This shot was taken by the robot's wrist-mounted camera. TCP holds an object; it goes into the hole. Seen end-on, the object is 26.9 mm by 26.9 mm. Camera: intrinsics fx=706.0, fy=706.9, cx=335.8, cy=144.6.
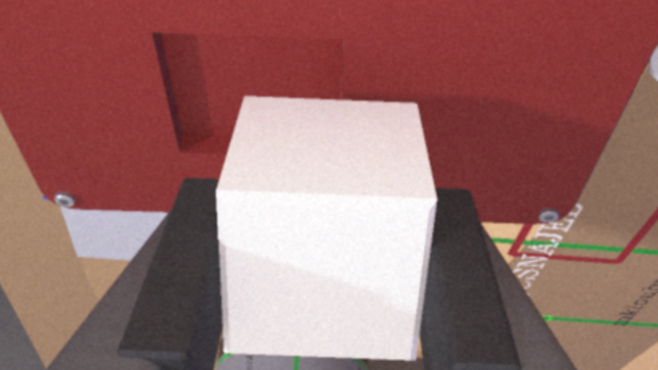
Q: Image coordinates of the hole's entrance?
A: [253, 101]
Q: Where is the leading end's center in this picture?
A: [327, 170]
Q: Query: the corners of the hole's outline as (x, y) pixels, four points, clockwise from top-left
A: [151, 32], [343, 39], [337, 157], [179, 152]
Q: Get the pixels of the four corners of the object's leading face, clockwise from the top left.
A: [251, 99], [409, 106], [396, 234], [254, 229]
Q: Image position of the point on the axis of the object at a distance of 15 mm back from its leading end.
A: [325, 222]
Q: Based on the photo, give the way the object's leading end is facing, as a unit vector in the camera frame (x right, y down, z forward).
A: [0.01, -0.48, 0.88]
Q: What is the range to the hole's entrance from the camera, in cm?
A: 12.8 cm
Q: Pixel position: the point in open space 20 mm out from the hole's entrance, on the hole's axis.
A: [242, 192]
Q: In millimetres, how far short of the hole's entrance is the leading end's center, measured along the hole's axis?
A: 15.1 mm
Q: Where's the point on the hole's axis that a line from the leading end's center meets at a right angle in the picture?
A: [245, 168]
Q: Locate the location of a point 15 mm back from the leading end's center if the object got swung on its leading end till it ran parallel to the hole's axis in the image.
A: [325, 248]
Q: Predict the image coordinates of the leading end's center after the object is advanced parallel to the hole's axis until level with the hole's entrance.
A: [330, 103]
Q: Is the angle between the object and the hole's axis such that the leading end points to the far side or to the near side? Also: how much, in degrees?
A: 22° to the far side
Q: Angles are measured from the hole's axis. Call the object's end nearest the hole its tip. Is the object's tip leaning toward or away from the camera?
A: It's leaning away from the camera.
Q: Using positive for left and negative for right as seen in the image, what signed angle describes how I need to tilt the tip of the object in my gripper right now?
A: 2°
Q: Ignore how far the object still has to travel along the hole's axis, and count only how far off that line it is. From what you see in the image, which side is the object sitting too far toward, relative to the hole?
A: The right
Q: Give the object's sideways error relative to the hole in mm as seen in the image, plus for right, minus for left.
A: +13.7 mm
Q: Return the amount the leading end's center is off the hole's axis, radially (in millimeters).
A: 13.7
